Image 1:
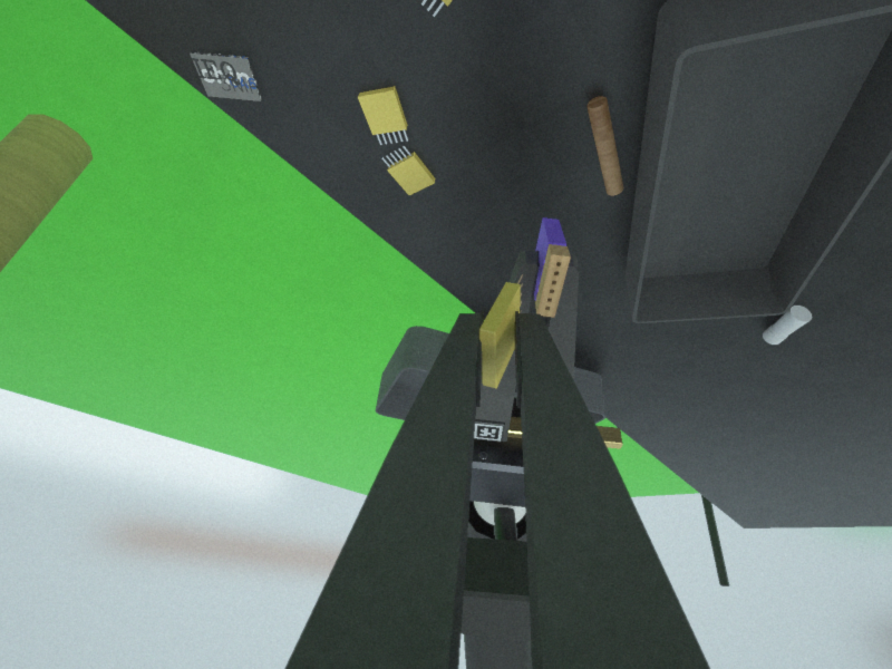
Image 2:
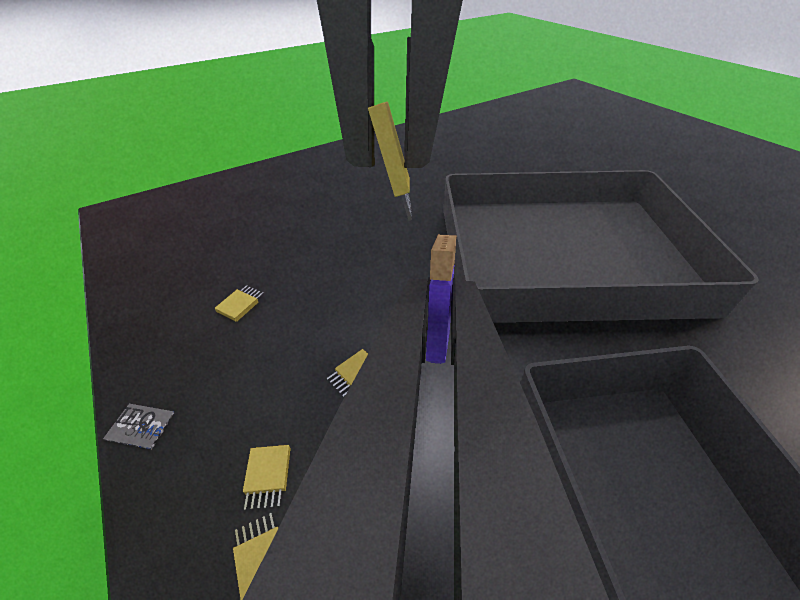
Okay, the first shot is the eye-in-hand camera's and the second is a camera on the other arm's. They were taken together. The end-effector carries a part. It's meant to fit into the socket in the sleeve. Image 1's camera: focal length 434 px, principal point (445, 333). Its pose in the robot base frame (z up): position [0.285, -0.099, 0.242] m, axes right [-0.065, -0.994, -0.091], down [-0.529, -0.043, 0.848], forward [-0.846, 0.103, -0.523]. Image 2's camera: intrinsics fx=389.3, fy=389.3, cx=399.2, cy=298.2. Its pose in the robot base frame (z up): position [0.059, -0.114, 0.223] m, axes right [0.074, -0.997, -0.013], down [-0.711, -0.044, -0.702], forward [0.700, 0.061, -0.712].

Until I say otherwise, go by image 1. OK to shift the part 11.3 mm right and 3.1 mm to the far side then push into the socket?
Not yet. Tilt the part's back end 19° right and 4° to the near side, pivoting on its leading end. Roll it 8° clockwise, as seen from its back end. Then make that move, and push it straight in.
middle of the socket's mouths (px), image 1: (552, 287)
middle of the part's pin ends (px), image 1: (520, 296)
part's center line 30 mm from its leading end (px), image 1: (491, 354)
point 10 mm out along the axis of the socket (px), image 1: (555, 301)
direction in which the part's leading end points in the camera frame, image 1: [0.40, -0.62, 0.68]
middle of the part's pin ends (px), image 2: (410, 212)
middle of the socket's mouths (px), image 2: (444, 242)
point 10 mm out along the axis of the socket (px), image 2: (446, 211)
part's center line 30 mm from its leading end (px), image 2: (381, 113)
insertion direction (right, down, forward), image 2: [-0.02, 0.93, 0.35]
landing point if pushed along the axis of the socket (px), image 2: (409, 240)
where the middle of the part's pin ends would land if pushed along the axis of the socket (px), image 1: (519, 284)
